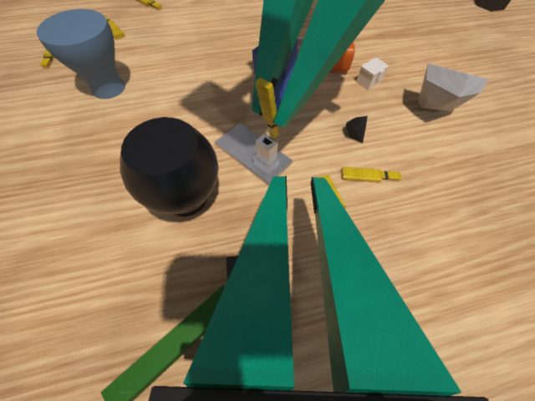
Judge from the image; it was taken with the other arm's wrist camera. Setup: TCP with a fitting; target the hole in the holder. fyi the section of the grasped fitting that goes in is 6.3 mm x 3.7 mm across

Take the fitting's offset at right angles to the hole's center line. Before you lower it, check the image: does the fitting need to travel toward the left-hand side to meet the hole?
Yes

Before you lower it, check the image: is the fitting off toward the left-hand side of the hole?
No

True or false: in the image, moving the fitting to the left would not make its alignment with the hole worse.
True

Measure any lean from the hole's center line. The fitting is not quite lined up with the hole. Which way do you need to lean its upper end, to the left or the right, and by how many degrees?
To the right, 9°

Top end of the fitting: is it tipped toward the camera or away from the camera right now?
toward

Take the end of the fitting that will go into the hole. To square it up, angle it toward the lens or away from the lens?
Toward the lens

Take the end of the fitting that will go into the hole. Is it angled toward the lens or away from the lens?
Away from the lens

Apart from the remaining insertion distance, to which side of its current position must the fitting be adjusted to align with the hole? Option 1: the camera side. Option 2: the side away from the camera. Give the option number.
1

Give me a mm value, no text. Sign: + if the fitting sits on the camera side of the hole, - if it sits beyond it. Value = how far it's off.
-5.3
